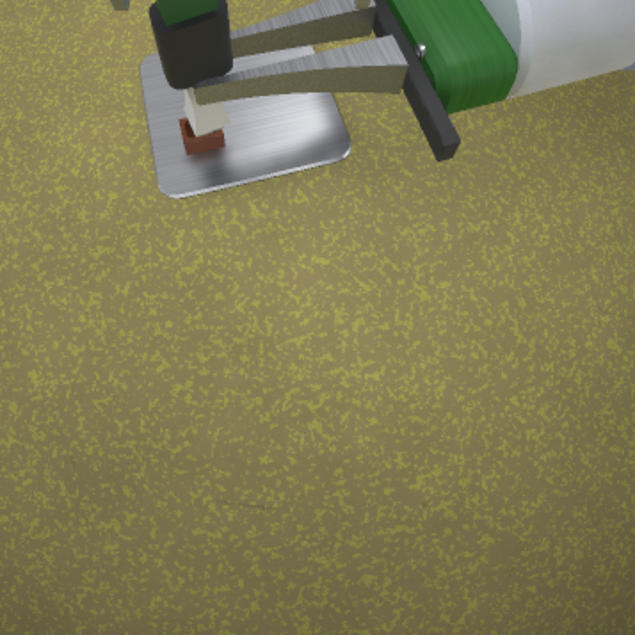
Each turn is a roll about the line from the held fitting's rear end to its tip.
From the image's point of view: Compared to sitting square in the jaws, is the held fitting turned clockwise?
No
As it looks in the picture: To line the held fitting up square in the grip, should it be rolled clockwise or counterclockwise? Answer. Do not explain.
Clockwise
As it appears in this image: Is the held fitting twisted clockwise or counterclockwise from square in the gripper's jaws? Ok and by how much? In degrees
Counterclockwise, 10 degrees
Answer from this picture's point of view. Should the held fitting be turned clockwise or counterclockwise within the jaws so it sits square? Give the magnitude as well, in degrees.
Clockwise, 10 degrees
